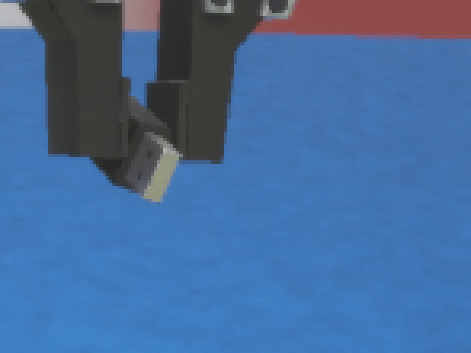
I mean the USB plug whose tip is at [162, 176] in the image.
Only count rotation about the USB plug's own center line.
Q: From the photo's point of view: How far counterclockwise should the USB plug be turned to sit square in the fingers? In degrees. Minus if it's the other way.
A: 15
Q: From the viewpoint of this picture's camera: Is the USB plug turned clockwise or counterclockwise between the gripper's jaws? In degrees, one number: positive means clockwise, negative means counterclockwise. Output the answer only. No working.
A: 15
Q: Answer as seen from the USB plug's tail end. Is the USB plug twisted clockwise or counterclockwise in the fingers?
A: counterclockwise
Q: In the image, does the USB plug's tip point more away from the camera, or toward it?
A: toward
